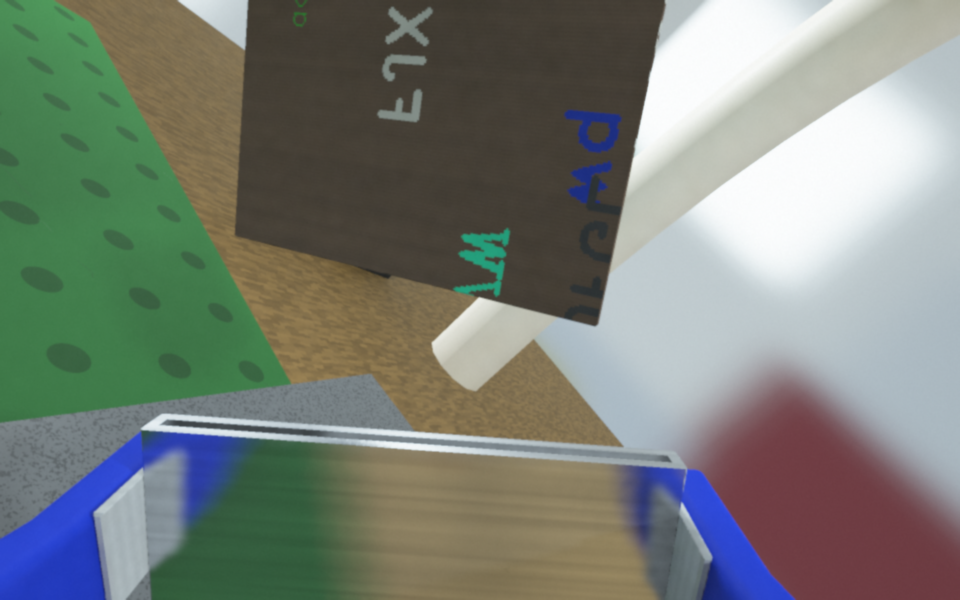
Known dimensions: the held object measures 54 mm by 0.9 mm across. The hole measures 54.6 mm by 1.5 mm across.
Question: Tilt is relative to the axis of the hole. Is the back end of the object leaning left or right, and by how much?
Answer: Right, 4.4°
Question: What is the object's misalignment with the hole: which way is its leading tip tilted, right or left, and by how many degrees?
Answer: Left, 4.4 degrees
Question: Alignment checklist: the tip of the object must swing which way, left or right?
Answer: right
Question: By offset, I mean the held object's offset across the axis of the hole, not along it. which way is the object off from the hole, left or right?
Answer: left
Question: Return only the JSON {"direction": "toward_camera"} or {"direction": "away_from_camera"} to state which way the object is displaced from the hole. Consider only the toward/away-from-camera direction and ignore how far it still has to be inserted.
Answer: {"direction": "away_from_camera"}
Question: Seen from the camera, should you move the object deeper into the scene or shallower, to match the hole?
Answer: Shallower
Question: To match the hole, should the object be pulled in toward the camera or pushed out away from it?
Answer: Pulled in
